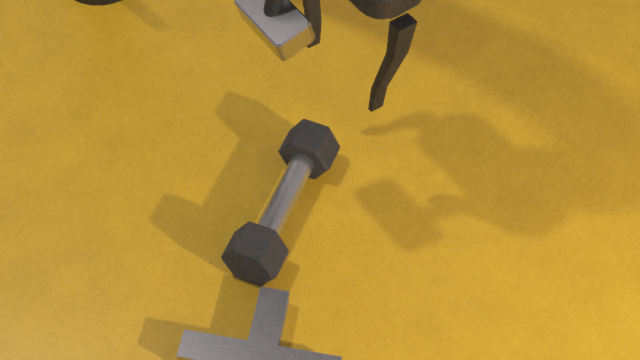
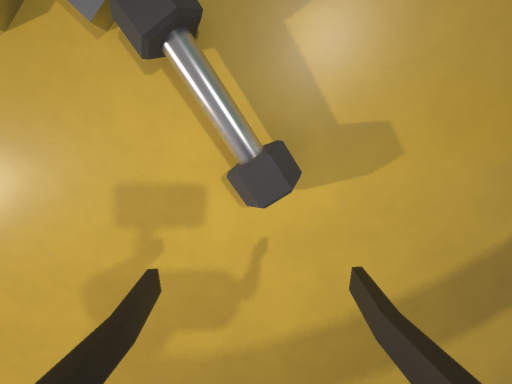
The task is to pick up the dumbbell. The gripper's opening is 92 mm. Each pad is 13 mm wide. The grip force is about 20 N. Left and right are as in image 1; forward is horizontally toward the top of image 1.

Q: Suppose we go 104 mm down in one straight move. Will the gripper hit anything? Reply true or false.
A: false
